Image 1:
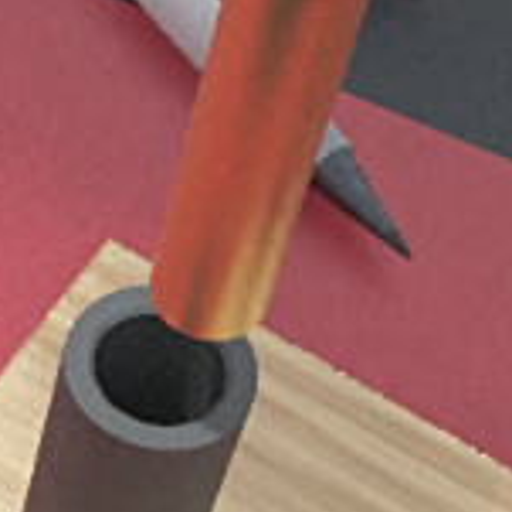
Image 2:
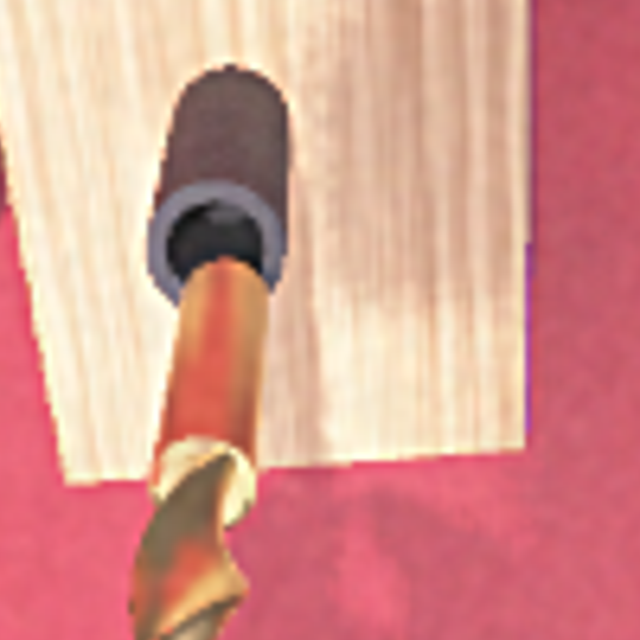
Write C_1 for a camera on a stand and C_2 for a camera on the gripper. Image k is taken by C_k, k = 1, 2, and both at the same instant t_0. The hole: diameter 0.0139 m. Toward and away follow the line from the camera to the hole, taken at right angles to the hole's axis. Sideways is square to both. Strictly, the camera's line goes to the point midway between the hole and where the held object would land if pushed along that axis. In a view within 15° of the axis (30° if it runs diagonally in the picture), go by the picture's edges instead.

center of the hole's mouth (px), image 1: [160, 365]
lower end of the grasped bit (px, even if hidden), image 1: [207, 297]
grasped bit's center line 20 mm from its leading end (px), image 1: [242, 175]
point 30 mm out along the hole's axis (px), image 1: [214, 193]
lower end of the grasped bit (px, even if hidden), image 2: [225, 299]
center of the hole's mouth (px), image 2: [214, 252]
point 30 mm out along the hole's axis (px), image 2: [202, 344]
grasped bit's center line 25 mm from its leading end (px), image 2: [215, 378]
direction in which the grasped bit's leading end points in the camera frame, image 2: [0.07, -0.60, 0.80]
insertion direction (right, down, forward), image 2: [0.06, -0.61, 0.79]
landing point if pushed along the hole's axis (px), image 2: [229, 264]
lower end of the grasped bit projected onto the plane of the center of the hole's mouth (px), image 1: [185, 362]
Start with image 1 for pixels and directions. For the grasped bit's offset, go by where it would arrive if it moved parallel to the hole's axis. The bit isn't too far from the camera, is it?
Yes, it is.
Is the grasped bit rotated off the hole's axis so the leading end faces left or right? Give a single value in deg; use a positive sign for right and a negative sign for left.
1
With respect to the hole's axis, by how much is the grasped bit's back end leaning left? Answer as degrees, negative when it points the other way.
1
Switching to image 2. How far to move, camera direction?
1 mm toward the camera.
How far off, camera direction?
1 mm too far from the camera.
